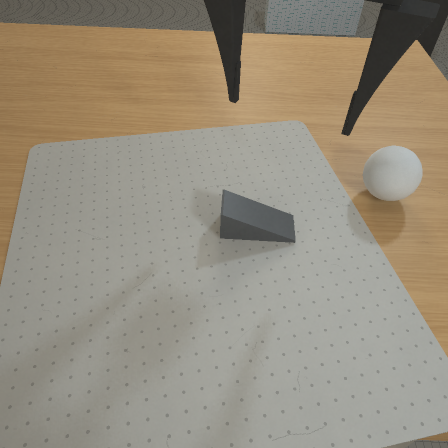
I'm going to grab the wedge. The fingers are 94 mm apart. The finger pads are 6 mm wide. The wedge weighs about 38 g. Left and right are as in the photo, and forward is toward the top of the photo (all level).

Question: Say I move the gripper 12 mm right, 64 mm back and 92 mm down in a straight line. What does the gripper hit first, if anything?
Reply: The wedge
